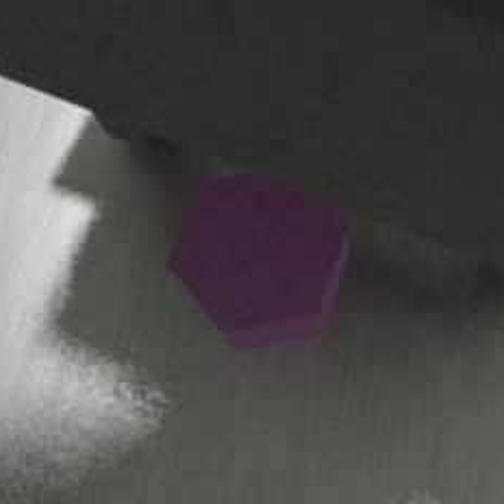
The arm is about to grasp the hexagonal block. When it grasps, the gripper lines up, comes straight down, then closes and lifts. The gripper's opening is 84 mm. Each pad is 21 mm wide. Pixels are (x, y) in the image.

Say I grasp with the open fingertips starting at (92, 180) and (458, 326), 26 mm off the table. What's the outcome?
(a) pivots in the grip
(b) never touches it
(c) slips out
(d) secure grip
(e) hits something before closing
b
